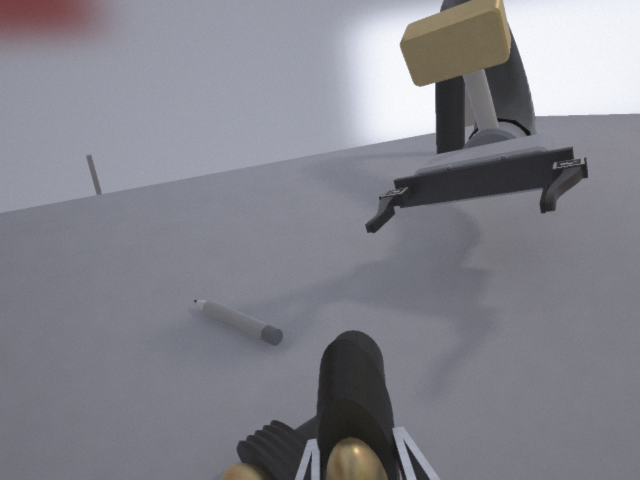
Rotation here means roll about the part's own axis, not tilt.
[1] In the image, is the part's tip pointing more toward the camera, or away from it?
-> away
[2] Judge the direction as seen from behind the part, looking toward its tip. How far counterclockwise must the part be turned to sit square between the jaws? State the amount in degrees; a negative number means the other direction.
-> -5.1
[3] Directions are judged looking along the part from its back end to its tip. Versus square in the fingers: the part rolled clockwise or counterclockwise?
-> counterclockwise
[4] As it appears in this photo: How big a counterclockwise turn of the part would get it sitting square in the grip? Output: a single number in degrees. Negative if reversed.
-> -5.1
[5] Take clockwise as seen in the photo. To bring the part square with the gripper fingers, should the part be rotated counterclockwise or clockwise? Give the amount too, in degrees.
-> clockwise, 5.1 degrees
